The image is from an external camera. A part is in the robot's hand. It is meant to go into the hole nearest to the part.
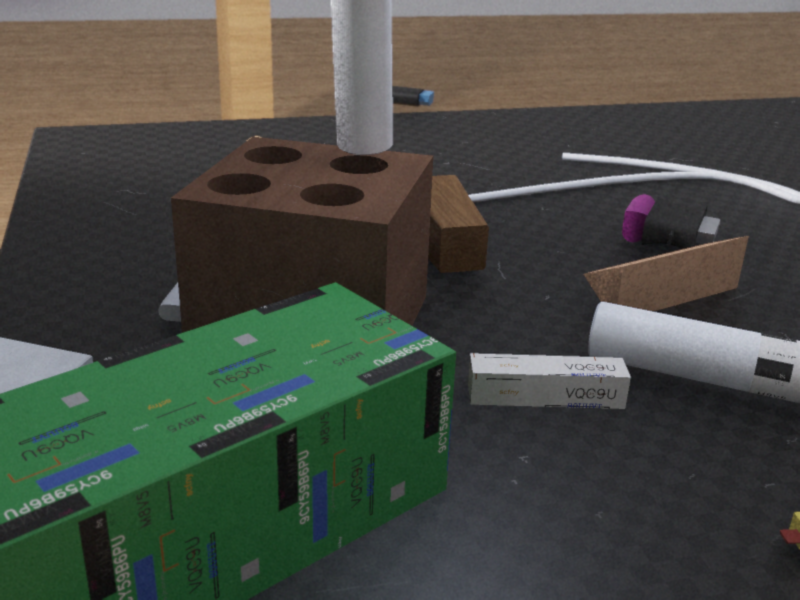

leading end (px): [365, 145]
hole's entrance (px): [358, 164]
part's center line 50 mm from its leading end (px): [362, 31]
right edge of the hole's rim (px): [388, 165]
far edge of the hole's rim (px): [359, 155]
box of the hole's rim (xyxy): [329, 155, 388, 174]
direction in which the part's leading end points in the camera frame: [0.00, 0.86, 0.52]
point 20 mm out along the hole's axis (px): [359, 120]

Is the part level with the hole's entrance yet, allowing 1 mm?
no
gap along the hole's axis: 7.9 mm
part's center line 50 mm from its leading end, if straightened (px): [367, 29]
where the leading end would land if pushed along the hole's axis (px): [364, 162]

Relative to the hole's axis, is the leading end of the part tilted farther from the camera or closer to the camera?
farther

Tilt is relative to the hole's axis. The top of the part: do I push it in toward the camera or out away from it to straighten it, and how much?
Out away from the camera, 4 degrees

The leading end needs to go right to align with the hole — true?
no

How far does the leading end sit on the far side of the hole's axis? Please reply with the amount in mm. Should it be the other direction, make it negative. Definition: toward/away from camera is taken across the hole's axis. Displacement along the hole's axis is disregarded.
2.5

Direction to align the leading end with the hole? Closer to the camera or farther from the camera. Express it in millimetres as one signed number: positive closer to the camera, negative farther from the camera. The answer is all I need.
2.5
